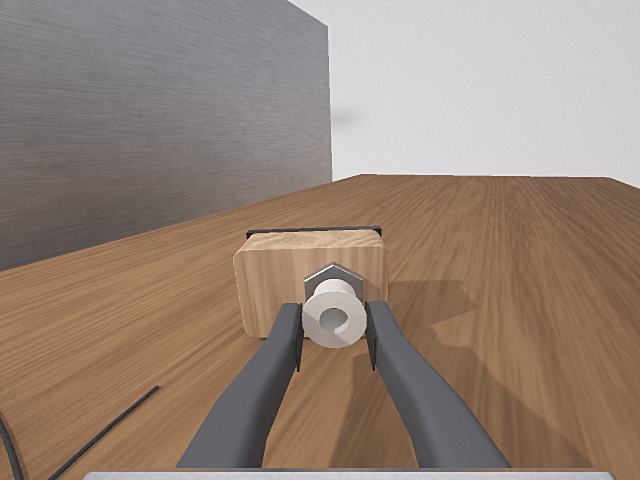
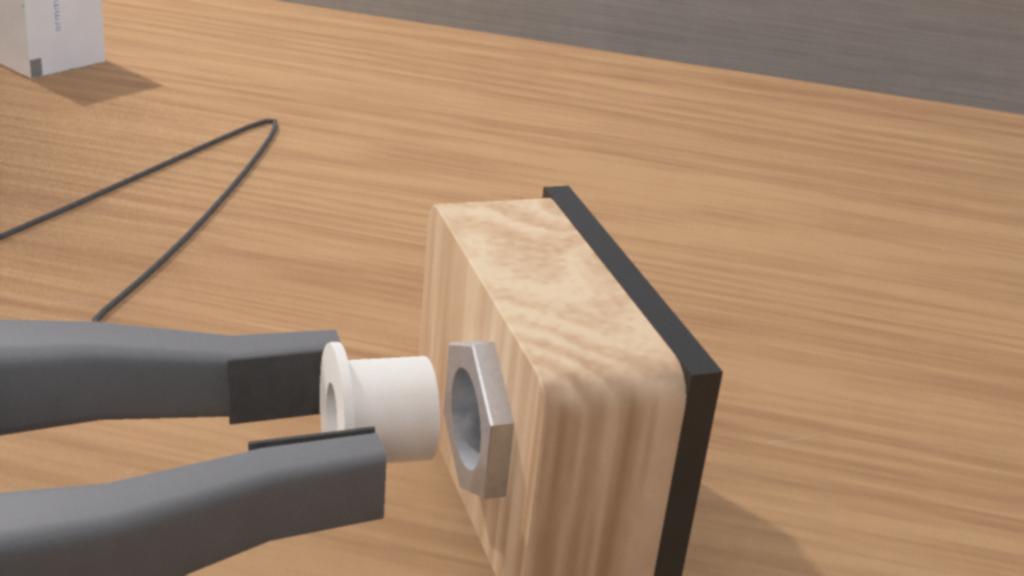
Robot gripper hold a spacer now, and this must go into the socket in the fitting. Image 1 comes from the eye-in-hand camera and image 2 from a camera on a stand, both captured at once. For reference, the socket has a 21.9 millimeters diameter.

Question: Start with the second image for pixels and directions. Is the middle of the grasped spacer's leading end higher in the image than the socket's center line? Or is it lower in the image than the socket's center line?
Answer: higher
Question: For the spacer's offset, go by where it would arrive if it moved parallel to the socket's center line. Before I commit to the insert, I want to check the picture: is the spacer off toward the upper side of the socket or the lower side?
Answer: It's off toward the upper side in the picture.
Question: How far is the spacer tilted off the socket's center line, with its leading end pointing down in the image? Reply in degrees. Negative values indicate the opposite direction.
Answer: +2
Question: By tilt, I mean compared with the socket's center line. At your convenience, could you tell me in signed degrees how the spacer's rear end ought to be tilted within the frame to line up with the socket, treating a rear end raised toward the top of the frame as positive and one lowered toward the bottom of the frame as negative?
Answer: -2°
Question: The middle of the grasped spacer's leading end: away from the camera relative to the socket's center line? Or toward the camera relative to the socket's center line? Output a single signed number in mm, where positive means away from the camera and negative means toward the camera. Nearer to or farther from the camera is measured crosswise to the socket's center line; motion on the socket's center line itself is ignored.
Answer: -2.5
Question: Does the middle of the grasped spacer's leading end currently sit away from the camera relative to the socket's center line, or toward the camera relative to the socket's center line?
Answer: toward
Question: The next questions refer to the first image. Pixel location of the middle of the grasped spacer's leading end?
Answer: (334, 297)
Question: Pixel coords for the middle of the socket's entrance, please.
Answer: (334, 295)
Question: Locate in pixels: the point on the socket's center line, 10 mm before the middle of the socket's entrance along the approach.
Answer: (334, 305)
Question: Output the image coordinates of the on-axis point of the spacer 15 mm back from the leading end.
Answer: (334, 314)
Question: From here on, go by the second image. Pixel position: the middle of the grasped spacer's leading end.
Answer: (426, 408)
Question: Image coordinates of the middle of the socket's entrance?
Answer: (465, 418)
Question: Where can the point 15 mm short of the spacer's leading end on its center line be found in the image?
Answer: (355, 412)
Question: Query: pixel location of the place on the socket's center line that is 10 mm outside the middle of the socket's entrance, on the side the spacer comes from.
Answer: (419, 423)
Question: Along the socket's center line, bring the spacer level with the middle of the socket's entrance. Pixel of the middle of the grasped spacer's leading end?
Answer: (467, 404)
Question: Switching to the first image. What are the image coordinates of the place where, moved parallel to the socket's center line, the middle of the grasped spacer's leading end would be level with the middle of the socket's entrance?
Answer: (334, 289)
